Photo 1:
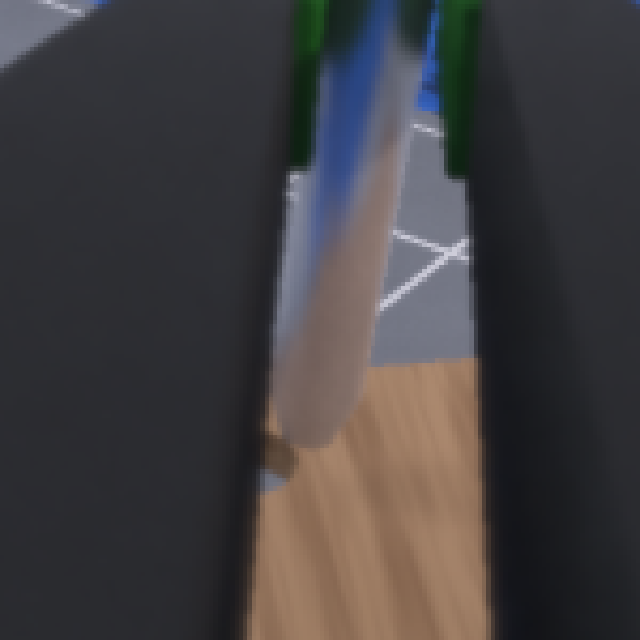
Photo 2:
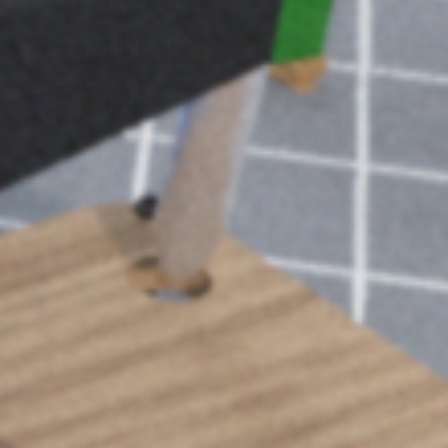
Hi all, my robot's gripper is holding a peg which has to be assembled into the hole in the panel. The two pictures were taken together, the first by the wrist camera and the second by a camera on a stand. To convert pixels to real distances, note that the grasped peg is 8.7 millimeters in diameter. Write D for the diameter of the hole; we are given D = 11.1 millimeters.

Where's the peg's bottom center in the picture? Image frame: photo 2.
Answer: [178, 265]
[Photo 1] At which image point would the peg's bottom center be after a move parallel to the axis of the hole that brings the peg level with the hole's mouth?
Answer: [306, 486]
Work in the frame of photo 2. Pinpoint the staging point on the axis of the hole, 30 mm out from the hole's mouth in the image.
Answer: [203, 72]
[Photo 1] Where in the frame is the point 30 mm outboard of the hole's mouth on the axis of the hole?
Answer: [238, 188]
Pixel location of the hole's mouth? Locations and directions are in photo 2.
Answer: [169, 278]
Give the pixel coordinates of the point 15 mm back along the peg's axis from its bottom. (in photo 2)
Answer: [203, 169]
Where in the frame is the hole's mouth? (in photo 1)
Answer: [240, 460]
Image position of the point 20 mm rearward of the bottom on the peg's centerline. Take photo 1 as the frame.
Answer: [338, 249]
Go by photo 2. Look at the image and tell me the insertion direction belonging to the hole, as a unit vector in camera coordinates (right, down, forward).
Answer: [-0.02, 0.85, 0.53]
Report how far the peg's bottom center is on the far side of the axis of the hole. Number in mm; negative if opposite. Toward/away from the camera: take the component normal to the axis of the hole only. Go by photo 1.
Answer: -3.9
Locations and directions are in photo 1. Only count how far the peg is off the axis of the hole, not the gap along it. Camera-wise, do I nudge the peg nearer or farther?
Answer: farther
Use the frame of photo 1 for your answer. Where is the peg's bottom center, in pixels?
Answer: [307, 432]
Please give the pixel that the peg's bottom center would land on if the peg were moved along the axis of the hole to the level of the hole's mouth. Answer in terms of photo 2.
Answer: [171, 308]
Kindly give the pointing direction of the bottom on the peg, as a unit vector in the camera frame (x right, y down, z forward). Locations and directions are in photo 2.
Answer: [-0.07, 0.78, 0.62]
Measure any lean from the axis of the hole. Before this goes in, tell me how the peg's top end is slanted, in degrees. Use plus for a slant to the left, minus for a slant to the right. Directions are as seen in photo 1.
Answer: -7°
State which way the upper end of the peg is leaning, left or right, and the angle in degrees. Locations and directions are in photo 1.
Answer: Right, 7 degrees
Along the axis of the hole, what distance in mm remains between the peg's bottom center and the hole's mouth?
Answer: 6.4 mm
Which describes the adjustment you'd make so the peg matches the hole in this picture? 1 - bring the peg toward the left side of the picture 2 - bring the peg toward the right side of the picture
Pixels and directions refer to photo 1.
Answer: 1
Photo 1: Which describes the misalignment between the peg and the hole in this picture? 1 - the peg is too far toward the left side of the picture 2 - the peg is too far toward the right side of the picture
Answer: 2
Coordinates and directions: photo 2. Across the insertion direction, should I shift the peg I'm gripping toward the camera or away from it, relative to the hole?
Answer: I should shift it away from the camera.
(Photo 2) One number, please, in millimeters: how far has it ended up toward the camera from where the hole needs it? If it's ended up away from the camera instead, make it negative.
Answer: +7.3 mm
